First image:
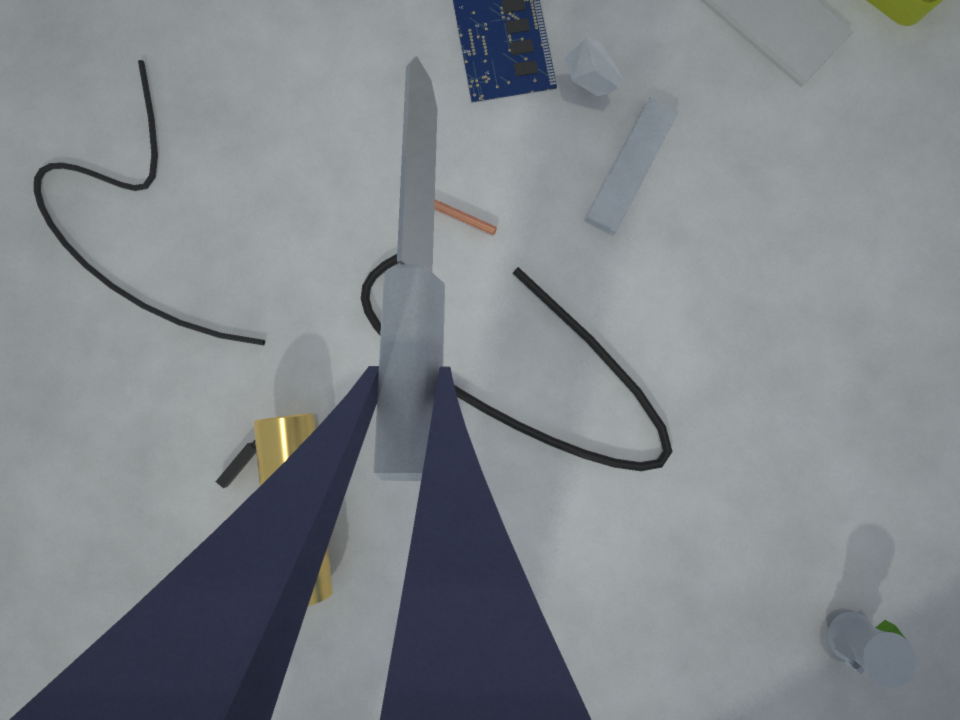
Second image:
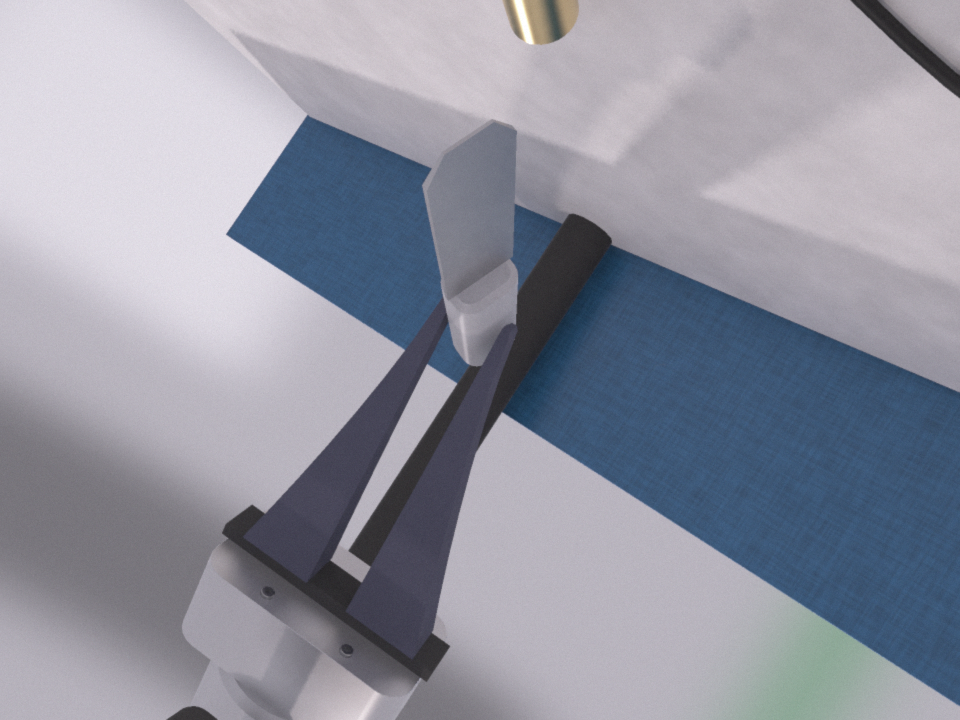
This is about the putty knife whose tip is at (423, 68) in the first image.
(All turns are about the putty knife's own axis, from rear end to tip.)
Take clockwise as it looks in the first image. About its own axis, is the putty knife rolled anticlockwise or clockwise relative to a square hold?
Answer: anticlockwise
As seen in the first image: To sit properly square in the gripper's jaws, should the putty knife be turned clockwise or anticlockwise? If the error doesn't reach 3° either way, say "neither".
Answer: clockwise
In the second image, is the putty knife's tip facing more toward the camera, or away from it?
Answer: toward
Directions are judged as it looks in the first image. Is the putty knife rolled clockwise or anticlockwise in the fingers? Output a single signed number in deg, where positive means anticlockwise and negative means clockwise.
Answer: +20
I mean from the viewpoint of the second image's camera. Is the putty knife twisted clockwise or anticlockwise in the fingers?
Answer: clockwise
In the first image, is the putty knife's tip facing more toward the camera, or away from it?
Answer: away
